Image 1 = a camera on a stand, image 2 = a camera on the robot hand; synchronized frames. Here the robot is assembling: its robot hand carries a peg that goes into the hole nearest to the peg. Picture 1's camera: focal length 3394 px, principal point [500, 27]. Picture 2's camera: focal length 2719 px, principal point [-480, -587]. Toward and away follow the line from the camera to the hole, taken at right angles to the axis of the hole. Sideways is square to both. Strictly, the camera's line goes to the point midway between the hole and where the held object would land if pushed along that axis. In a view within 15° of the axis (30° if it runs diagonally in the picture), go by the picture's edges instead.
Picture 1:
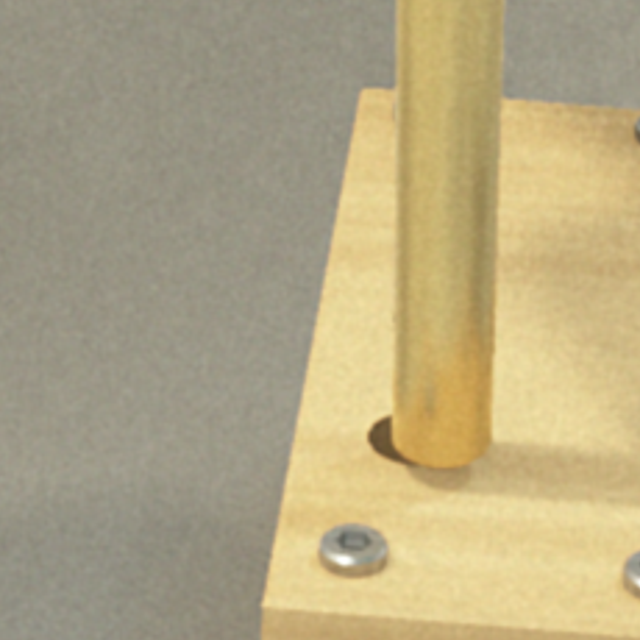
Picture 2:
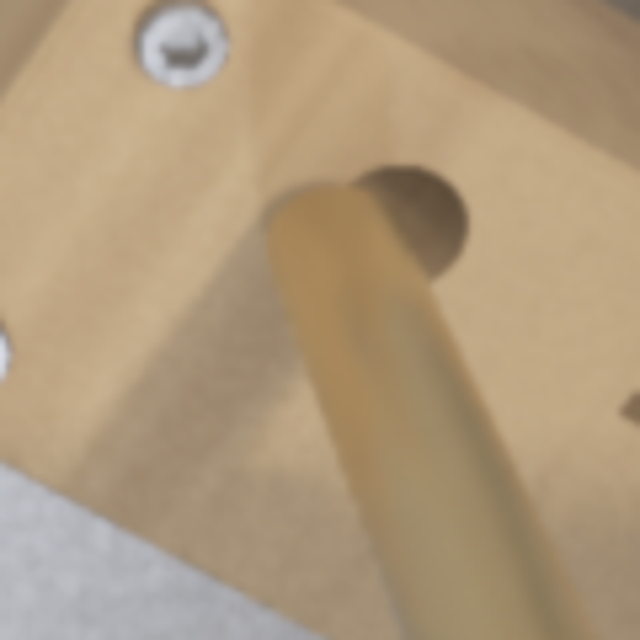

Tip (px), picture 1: [442, 445]
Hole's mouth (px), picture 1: [418, 438]
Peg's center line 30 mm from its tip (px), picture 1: [449, 83]
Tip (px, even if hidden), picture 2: [333, 243]
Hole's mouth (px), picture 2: [397, 228]
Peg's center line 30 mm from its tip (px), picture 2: [475, 586]
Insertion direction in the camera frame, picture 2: [0.05, -0.24, 0.97]
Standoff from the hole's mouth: 1.7 mm
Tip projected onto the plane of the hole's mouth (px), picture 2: [326, 227]
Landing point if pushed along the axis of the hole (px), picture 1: [440, 464]
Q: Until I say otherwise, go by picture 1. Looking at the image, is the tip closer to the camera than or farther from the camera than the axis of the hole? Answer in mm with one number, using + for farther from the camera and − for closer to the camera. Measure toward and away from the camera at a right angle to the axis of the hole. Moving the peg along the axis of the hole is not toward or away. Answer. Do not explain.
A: -3.2
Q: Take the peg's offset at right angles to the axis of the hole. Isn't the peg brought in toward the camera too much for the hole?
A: Yes
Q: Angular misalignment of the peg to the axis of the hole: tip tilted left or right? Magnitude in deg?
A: Right, 2°
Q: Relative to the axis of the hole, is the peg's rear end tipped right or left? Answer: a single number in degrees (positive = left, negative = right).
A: 2
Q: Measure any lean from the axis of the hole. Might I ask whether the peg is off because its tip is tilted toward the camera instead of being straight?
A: No
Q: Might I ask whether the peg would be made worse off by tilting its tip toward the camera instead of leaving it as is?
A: No
